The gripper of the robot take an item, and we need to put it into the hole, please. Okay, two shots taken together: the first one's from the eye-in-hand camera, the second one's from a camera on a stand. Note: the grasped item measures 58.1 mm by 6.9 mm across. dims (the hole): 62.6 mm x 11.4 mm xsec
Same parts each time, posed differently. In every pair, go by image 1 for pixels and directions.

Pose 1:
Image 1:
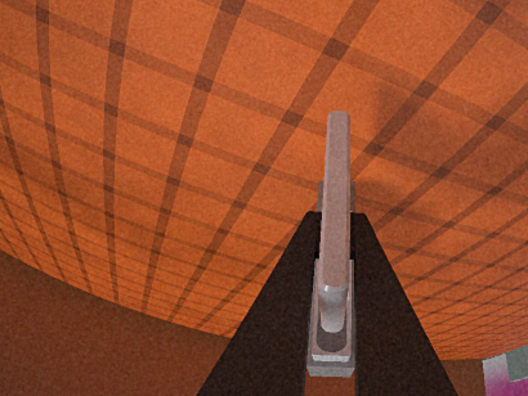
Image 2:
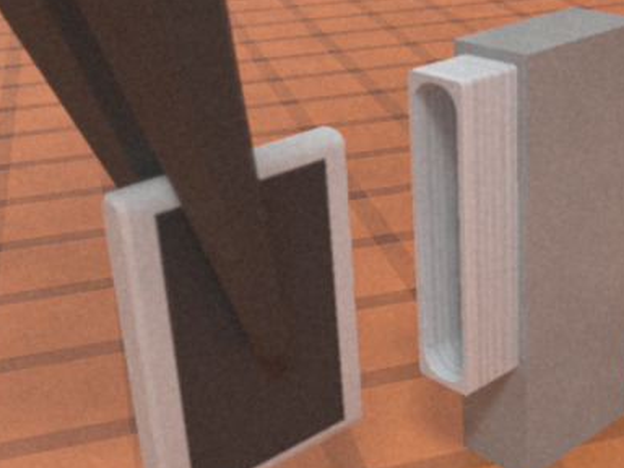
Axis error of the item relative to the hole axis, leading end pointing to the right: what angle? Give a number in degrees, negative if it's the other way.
0
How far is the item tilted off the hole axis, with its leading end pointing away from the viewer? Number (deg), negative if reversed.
0
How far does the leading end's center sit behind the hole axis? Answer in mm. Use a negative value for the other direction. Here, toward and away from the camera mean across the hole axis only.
0
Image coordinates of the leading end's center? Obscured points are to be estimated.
[334, 253]
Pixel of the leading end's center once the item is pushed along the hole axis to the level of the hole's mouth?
[333, 277]

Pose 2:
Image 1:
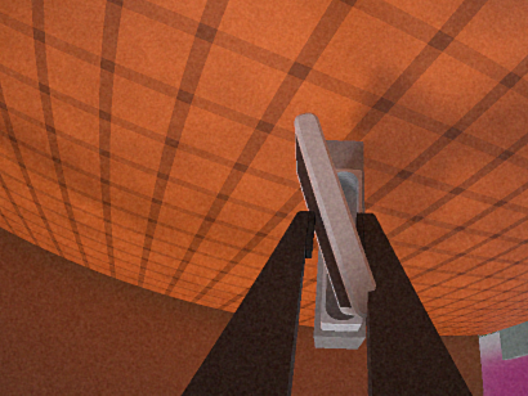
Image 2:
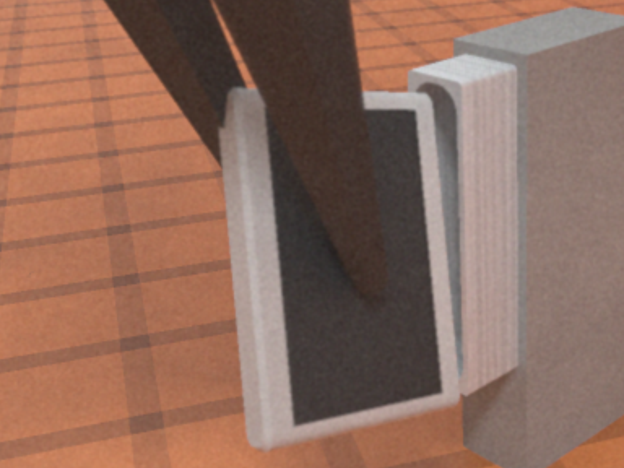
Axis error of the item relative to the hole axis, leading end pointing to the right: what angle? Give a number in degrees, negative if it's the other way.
-4
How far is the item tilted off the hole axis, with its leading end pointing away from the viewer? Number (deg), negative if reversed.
13
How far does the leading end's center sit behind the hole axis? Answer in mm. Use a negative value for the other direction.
-2
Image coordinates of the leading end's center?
[326, 237]
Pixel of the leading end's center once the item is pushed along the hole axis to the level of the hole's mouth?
[325, 244]

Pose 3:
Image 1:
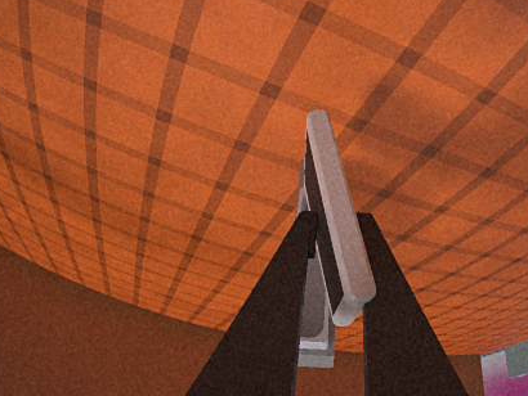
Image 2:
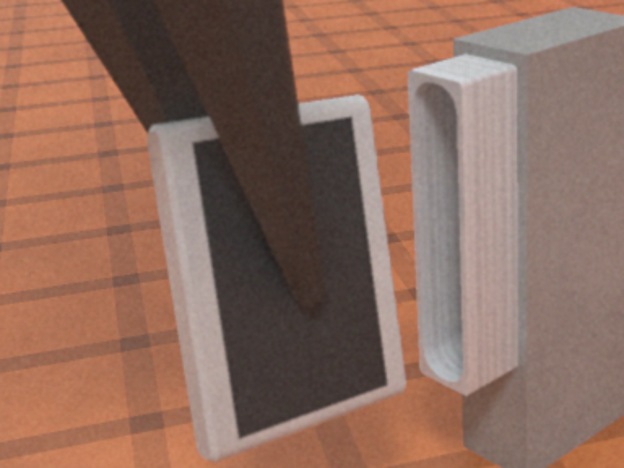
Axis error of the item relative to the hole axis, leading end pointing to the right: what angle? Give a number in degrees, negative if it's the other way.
-4
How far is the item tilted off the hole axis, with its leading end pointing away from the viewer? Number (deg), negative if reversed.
6
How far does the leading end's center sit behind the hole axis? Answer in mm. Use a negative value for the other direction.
-1
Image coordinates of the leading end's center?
[326, 247]
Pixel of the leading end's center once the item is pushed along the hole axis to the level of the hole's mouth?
[326, 259]

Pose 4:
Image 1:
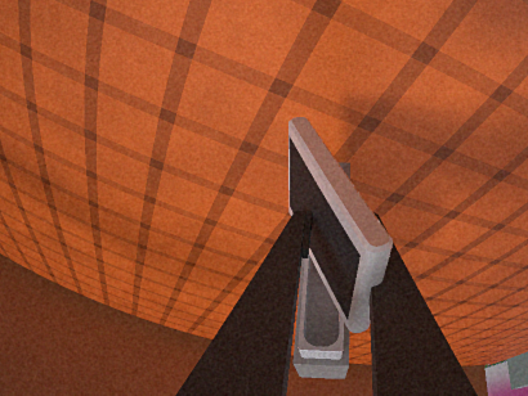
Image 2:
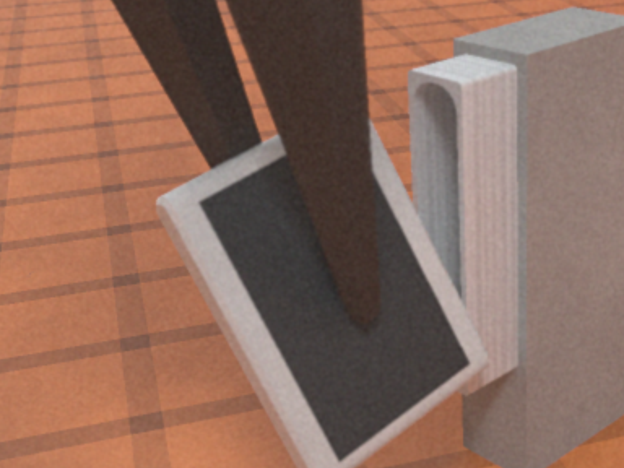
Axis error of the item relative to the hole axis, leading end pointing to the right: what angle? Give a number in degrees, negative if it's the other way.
-3
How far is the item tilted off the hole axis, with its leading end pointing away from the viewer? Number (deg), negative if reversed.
-11
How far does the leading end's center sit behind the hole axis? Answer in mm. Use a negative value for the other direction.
-3
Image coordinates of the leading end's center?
[324, 263]
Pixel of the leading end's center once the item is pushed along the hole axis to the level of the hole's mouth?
[324, 269]
